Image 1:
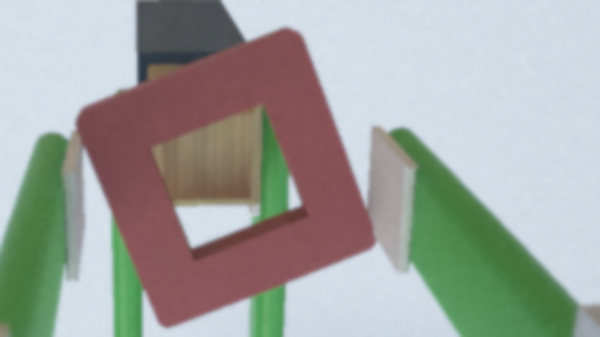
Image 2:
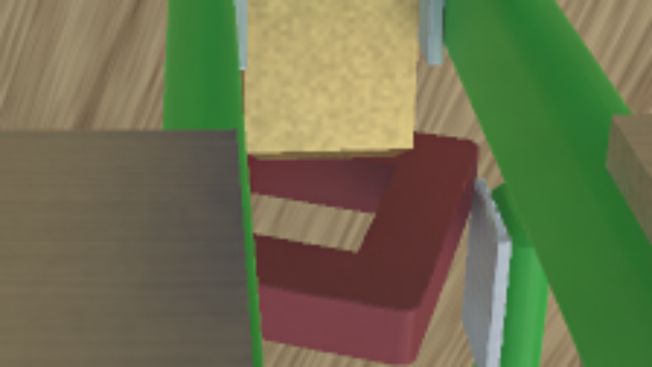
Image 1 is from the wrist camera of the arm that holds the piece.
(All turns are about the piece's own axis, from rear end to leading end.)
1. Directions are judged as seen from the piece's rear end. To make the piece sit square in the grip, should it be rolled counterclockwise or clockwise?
clockwise
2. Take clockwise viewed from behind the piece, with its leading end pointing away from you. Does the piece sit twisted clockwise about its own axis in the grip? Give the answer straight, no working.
no
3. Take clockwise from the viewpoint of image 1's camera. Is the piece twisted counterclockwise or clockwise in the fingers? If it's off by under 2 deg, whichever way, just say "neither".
counterclockwise
